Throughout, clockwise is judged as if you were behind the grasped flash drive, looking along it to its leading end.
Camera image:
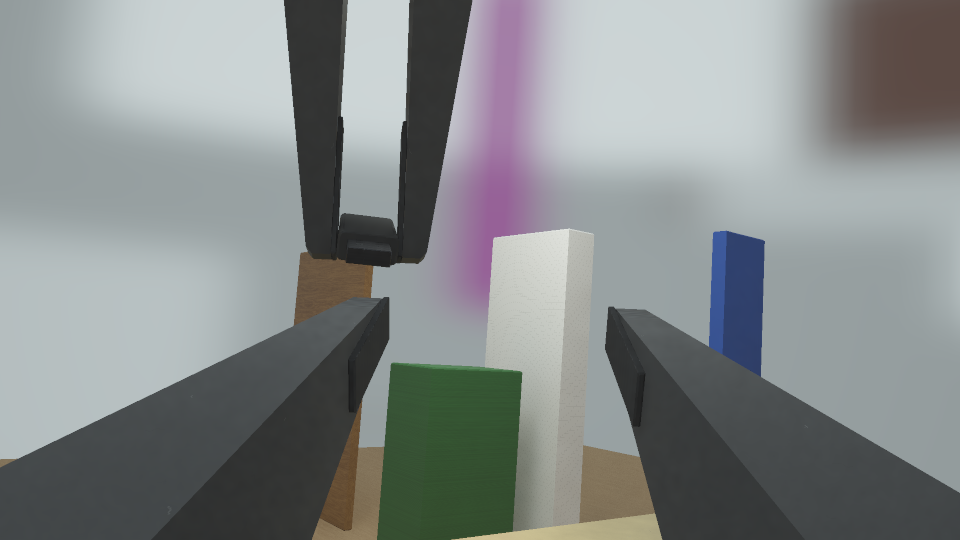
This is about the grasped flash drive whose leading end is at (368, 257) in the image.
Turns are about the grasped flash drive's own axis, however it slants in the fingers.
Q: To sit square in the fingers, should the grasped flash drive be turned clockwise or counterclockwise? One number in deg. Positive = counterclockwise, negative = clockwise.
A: -4.0
